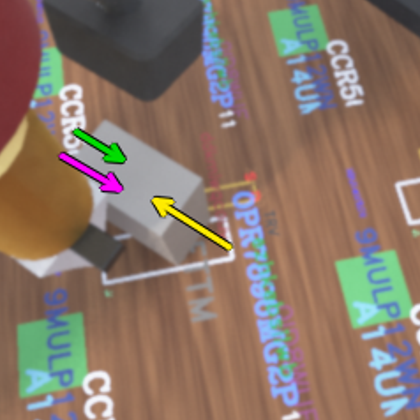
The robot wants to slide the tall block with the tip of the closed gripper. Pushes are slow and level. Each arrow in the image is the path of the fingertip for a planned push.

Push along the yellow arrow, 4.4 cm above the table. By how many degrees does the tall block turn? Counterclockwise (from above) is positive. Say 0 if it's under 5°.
0
